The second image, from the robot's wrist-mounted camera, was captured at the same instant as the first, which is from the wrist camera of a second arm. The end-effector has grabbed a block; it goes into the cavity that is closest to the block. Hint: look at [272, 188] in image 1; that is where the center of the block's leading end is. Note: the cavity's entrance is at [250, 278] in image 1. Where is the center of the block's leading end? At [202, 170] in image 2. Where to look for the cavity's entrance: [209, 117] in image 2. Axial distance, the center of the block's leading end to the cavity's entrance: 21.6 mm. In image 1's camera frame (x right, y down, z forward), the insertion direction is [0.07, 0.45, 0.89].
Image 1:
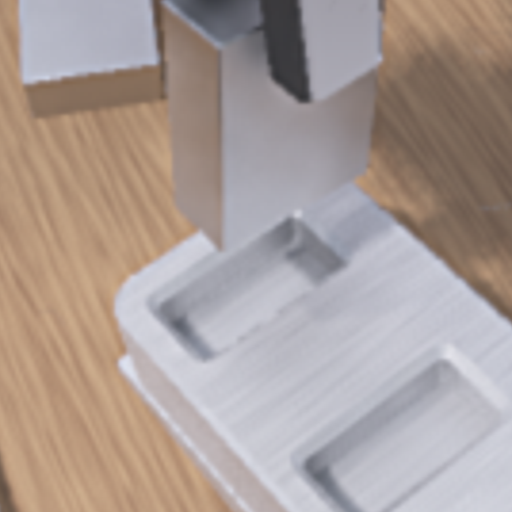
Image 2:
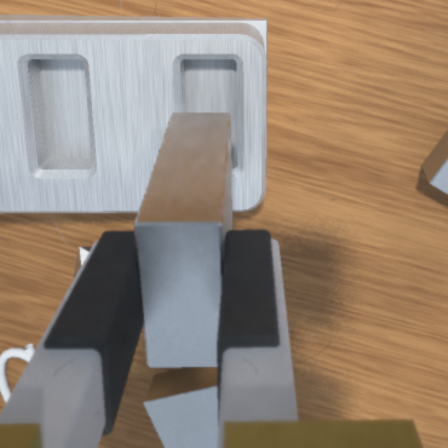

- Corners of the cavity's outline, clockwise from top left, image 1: [153, 301], [292, 207], [346, 256], [204, 355]
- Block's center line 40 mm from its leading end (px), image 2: [185, 277]
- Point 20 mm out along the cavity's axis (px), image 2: [203, 141]
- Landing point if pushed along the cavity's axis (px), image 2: [208, 140]
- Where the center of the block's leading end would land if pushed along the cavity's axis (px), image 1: [280, 259]
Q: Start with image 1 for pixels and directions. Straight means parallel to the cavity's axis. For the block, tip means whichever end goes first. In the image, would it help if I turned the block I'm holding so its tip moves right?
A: Yes
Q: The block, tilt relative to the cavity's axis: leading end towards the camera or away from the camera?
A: Towards
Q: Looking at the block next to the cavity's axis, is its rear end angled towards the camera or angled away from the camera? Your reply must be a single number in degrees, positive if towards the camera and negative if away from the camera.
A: -3
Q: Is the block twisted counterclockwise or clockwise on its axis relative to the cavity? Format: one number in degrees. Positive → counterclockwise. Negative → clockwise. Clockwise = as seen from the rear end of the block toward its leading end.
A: 0
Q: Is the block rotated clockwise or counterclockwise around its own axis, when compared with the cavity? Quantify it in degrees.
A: 0°
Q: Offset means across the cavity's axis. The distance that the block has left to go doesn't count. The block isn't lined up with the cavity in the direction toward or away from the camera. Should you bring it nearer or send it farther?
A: Nearer
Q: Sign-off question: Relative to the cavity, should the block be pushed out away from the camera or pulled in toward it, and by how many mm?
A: In toward the camera, 4 mm
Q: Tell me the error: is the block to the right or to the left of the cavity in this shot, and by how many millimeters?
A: To the right, 6 millimeters
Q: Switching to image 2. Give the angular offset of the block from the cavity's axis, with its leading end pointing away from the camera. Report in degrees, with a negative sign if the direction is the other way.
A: -7
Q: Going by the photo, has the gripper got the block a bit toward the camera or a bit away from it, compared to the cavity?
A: A bit away from the camera, 7 mm.
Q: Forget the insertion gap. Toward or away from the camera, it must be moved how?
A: Toward the camera
